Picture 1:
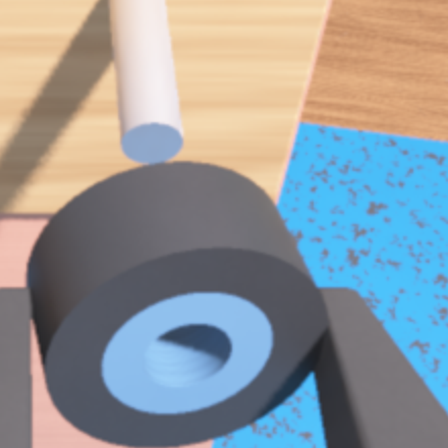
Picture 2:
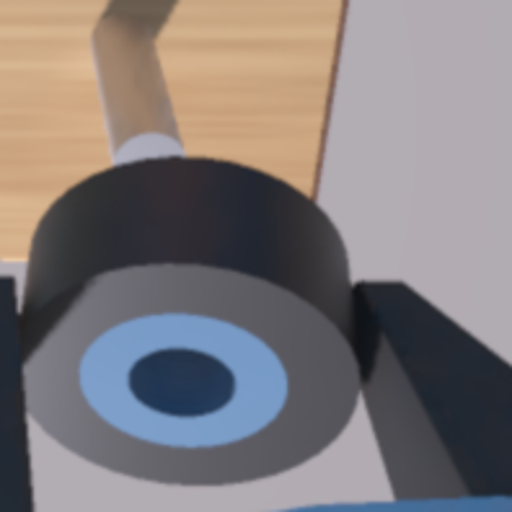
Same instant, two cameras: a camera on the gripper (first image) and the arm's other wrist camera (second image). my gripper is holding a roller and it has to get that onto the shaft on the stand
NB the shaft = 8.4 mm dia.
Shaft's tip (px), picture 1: (152,143)
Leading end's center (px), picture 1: (154,261)
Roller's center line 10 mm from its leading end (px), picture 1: (175,320)
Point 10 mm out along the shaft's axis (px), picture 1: (158,201)
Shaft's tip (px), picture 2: (149,164)
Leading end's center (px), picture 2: (185,267)
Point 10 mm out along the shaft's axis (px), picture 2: (161,212)
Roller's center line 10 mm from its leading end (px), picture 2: (182,341)
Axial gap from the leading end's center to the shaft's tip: 19.6 mm
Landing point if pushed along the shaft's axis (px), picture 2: (160,168)
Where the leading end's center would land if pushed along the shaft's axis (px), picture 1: (142,141)

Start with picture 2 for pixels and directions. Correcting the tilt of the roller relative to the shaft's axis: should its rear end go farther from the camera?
No

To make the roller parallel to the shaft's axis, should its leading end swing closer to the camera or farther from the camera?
Farther

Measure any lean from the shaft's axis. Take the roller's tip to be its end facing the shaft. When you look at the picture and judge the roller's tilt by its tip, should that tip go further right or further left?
The tip should go further left.

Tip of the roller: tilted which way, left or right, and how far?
11° to the right

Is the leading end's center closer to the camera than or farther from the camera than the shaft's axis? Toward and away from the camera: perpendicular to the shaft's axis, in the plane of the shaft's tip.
Farther

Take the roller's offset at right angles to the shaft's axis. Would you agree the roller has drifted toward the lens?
No

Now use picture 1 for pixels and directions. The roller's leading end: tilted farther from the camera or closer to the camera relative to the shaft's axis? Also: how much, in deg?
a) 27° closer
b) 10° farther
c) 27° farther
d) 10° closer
b

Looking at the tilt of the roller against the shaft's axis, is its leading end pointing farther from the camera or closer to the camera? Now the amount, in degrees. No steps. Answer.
10° farther

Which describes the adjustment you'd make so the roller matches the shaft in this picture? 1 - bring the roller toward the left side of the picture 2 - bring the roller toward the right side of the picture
2

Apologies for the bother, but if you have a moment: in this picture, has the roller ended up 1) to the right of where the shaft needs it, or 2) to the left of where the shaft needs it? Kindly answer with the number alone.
2
